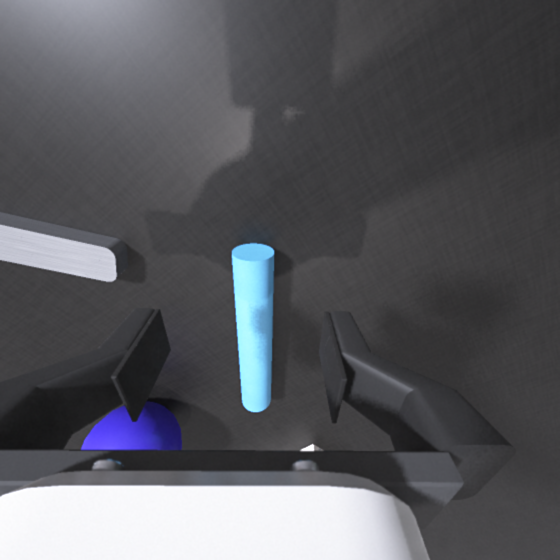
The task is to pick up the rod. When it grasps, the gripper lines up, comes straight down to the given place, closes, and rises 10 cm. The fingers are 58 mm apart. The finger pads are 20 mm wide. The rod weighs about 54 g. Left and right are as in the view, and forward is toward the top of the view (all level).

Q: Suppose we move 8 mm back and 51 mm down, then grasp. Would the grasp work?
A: No

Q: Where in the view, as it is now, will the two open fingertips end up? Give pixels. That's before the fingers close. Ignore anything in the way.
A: [203, 278] and [306, 280]

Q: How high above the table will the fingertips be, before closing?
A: 22 mm

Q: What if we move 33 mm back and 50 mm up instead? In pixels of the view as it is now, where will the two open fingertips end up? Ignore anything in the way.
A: [126, 544] and [337, 544]

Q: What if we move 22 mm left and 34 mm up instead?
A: [31, 419] and [255, 421]

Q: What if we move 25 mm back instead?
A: [179, 374] and [316, 375]

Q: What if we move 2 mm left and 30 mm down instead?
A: [185, 287] and [308, 289]

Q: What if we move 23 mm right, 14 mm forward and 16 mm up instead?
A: [214, 329] and [410, 332]

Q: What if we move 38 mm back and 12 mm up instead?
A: [176, 420] and [317, 421]

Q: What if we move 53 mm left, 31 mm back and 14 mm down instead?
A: [81, 358] and [202, 360]

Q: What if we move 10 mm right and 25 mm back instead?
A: [204, 374] and [341, 376]
